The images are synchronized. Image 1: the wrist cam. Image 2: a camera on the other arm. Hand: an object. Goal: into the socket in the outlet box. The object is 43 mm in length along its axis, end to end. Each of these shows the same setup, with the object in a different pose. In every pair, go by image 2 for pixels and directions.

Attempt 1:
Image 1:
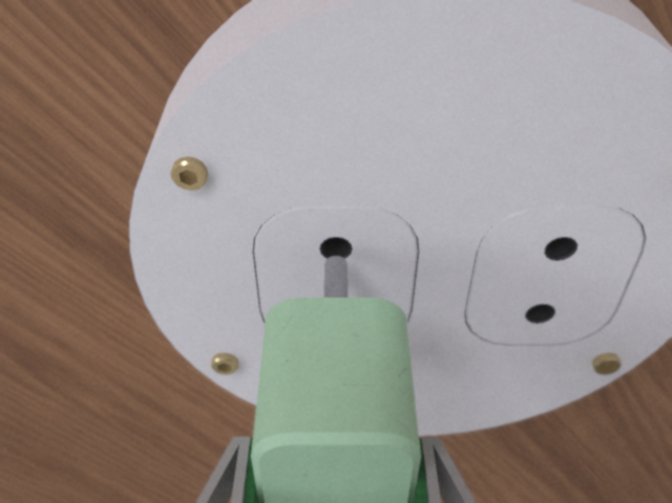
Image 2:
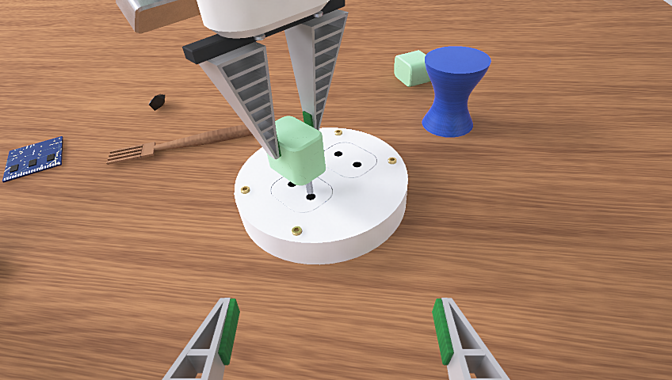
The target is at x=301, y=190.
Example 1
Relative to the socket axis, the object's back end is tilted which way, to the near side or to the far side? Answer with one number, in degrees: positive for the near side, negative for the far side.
0
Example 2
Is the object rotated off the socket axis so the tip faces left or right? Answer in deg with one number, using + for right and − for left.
0
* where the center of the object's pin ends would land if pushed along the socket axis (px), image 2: x=301, y=190
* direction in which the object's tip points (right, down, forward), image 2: [0.07, 0.73, 0.68]
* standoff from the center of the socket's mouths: 3.8 mm

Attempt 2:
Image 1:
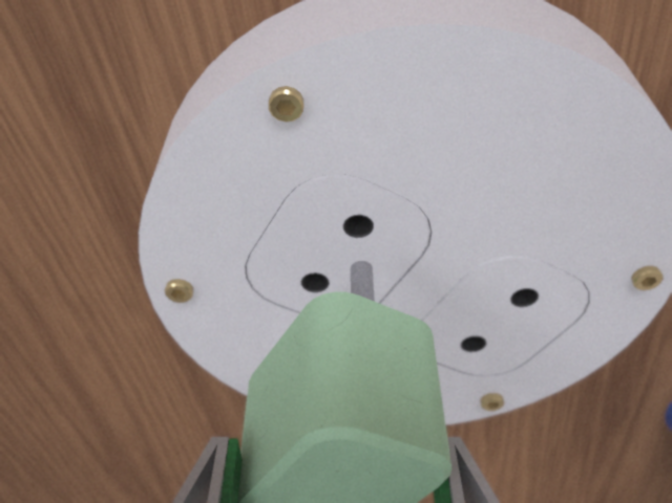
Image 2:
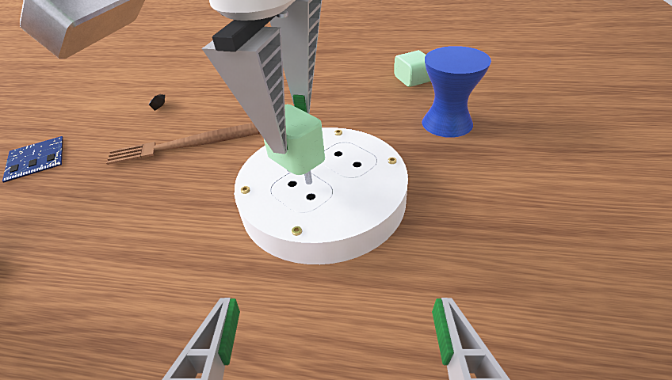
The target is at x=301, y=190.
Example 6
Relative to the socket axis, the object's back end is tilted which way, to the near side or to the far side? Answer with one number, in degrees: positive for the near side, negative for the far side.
0
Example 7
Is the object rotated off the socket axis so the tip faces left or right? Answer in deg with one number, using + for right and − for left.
0
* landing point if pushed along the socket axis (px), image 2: x=301, y=189
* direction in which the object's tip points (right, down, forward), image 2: [0.07, 0.73, 0.68]
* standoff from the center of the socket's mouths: 11.9 mm

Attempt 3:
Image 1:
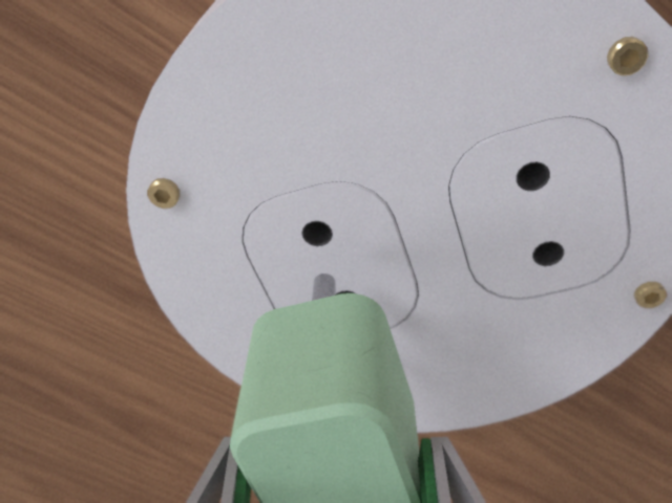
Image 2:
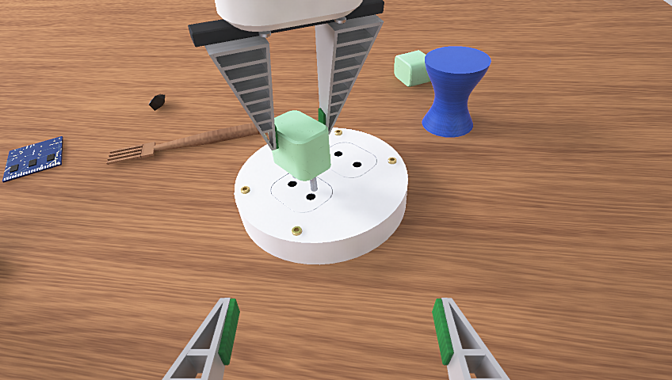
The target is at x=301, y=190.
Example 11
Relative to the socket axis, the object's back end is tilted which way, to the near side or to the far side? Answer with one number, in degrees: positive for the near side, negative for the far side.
-2
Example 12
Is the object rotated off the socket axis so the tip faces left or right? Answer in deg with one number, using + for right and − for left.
-1
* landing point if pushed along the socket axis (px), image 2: x=306, y=193
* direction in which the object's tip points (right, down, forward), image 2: [0.06, 0.76, 0.65]
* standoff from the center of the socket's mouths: 9.5 mm

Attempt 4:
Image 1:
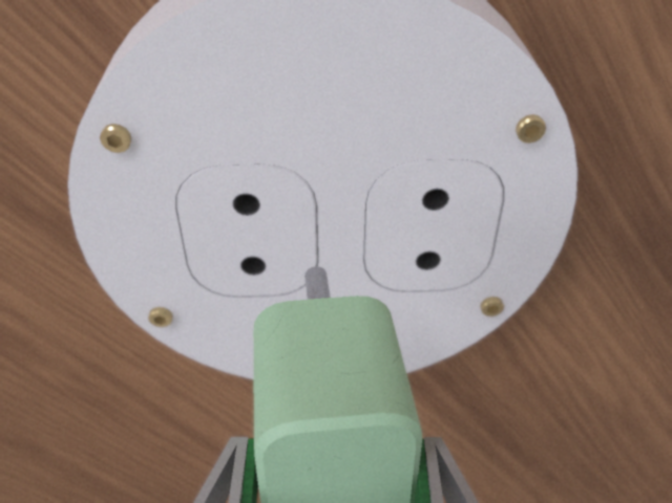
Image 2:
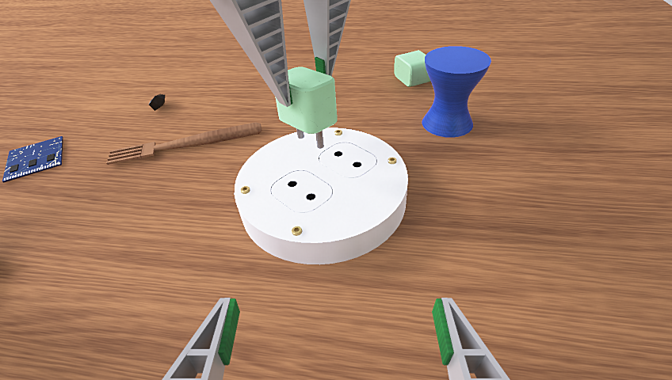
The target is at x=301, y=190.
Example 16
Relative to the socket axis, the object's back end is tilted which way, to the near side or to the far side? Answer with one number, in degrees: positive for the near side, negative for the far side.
-5
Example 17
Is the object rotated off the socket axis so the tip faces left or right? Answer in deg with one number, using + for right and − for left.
-1
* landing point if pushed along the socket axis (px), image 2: x=315, y=176
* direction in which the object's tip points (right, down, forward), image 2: [0.06, 0.79, 0.61]
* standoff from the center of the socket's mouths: 28.8 mm

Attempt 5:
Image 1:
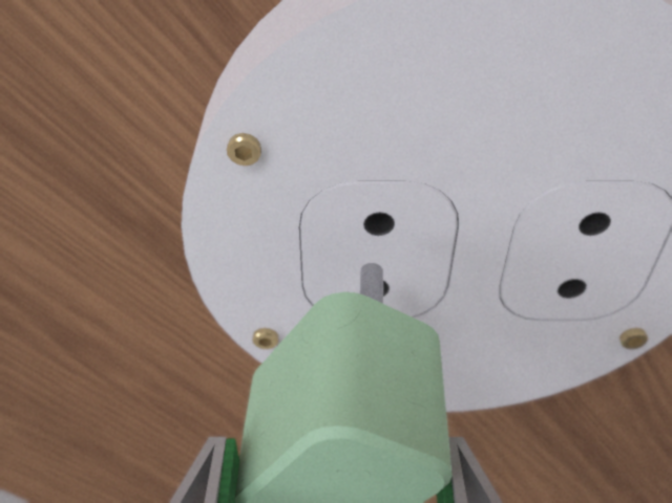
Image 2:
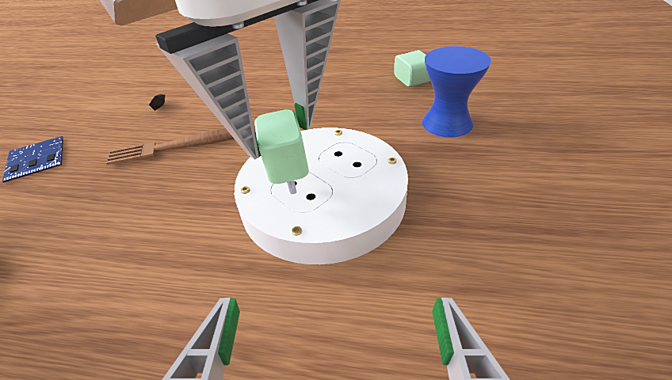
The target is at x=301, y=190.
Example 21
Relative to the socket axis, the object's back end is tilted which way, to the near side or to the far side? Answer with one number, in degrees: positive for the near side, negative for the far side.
+1
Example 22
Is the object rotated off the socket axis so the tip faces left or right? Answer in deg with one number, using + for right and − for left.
+2
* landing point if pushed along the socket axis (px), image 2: x=293, y=195
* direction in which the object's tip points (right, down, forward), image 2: [0.10, 0.71, 0.70]
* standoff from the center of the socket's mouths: 11.4 mm

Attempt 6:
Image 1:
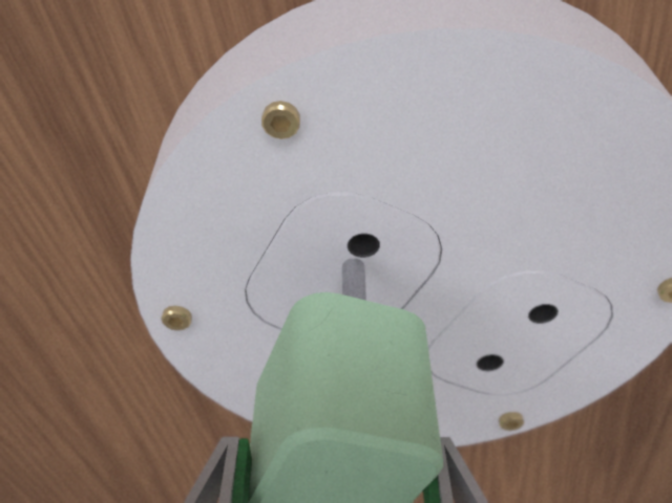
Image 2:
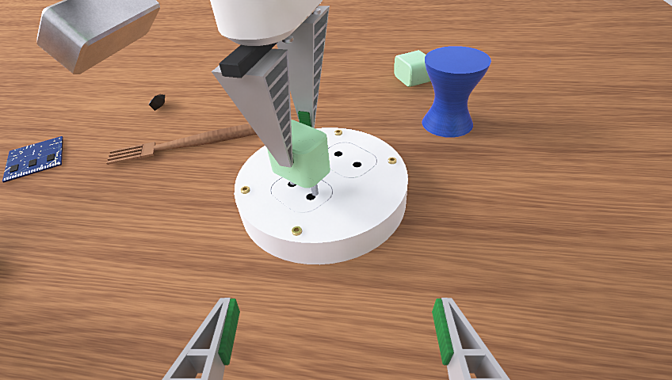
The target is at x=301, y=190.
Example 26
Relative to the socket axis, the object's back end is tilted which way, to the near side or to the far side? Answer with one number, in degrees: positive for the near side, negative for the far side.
+1
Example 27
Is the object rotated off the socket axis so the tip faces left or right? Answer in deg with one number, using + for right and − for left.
0
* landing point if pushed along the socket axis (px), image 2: x=304, y=191
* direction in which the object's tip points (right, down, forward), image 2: [0.07, 0.73, 0.68]
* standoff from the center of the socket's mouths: 2.9 mm
